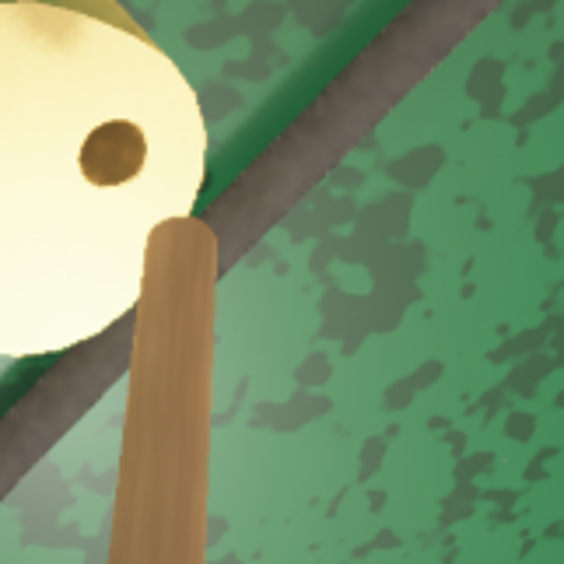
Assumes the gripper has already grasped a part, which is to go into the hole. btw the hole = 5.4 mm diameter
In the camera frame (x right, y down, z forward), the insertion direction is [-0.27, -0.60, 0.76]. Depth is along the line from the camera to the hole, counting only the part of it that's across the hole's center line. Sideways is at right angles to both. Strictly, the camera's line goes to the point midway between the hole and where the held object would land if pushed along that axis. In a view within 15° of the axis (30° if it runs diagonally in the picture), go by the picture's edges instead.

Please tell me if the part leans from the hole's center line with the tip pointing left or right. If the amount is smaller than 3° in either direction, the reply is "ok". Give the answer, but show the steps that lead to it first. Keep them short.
Tip at (181, 246)
20 mm back along its center line: (165, 442)
If it were straight, that would be at (303, 419)
The difference has a component of 125.2 px left
At about 18.24 px/mm, that's 125.2 / 18.24 = 6.9 mm
Its tail end leans asin(6.9 / 20) = 20° that way, so its tip points right
Answer: Right
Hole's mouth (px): (114, 154)
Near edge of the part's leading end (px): (163, 218)
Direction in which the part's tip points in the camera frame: [0.11, -0.66, 0.74]
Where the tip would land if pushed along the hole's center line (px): (114, 152)
